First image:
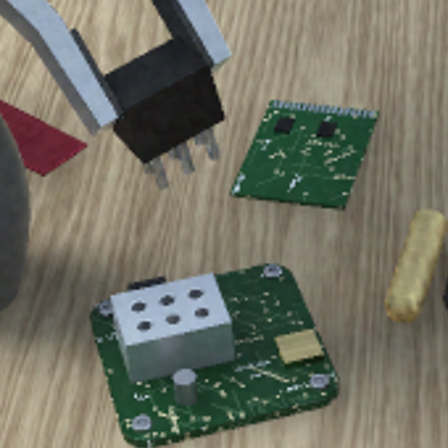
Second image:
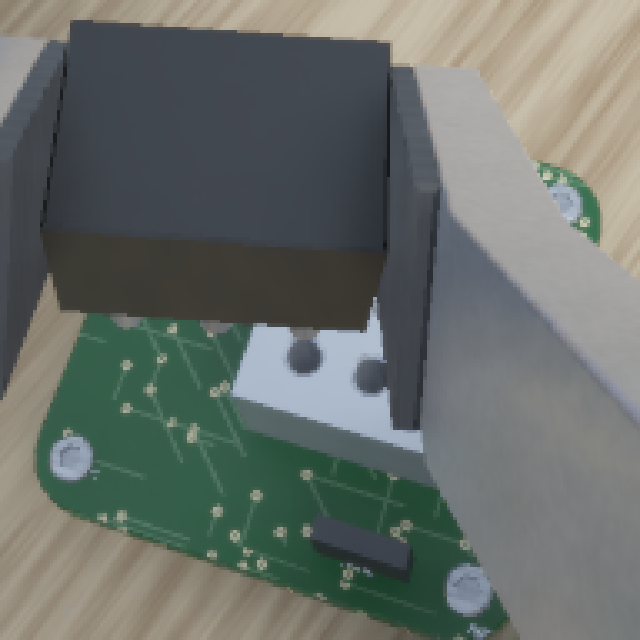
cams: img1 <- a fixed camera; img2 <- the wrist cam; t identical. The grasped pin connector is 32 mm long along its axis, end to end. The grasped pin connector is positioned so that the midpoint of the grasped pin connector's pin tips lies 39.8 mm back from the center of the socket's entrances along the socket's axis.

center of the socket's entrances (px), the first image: (170, 308)
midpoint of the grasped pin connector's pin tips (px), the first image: (182, 163)
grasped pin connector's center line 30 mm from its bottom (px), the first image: (153, 76)
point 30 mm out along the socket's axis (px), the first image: (159, 222)
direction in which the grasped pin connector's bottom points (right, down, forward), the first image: [0.24, 0.80, 0.56]
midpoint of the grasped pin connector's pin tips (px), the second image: (219, 273)
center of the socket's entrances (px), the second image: (381, 340)
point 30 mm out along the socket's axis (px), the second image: (358, 238)
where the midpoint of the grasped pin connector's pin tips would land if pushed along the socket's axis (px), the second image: (275, 404)
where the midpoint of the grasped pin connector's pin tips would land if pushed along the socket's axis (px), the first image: (194, 277)
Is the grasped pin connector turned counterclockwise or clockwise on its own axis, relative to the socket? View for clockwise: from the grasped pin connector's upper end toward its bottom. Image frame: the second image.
counterclockwise
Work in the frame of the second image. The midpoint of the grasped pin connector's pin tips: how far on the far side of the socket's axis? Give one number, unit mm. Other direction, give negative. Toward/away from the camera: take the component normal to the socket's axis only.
-3
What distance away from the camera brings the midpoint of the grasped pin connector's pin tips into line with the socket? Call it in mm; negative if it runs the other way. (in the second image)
3
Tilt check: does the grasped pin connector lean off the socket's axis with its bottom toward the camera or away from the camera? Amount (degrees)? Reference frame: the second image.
away, 4.8 deg
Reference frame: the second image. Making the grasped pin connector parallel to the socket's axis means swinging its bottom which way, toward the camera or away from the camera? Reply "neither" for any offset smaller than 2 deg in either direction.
toward
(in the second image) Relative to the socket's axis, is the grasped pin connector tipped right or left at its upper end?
right
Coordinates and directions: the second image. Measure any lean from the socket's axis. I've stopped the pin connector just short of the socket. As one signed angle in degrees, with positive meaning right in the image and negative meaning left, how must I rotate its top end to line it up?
-8.4°
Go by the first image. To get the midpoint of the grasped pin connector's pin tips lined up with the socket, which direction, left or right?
left
